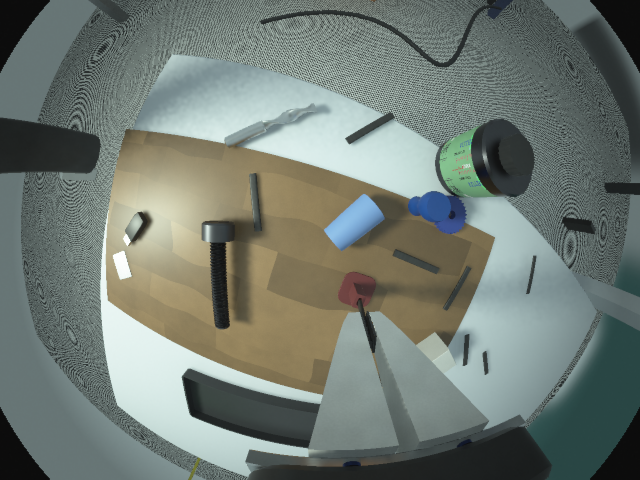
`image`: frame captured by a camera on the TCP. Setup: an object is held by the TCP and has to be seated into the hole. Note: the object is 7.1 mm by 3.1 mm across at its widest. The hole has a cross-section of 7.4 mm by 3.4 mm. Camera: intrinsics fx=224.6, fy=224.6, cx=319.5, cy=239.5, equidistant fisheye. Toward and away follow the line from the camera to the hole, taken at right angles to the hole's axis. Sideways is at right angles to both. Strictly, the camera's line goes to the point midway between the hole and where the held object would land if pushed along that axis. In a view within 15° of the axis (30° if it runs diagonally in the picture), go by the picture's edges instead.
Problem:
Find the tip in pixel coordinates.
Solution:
(359, 303)
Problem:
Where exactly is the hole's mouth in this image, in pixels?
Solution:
(359, 301)
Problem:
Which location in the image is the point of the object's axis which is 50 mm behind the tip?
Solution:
(368, 342)
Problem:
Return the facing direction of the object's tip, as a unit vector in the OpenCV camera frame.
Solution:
[0.04, -0.23, 0.97]
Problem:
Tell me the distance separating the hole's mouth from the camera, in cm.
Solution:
18.6 cm
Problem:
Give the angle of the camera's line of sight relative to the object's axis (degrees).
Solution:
30°
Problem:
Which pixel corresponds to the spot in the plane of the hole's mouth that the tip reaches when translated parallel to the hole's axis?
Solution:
(359, 301)
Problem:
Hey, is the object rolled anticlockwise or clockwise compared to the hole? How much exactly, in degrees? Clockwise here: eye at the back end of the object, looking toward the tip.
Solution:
Can't tell exactly from this view: somewhere between 4° anticlockwise and 35° anticlockwise. I'd look again from closer, or from another side.
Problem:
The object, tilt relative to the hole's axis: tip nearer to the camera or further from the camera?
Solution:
nearer
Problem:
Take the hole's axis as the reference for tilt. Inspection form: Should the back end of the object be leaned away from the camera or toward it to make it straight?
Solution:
The back end should be leaned 4° toward the camera.
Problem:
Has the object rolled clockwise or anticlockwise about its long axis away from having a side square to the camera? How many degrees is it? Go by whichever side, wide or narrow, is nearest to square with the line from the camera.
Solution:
Can't tell exactly from this view: somewhere between 36° clockwise and 5° clockwise. I'd look again from closer, or from another side.
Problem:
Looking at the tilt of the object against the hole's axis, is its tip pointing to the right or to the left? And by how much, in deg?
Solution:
right, 3°
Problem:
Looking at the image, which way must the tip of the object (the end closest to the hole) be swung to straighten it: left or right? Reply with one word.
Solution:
left
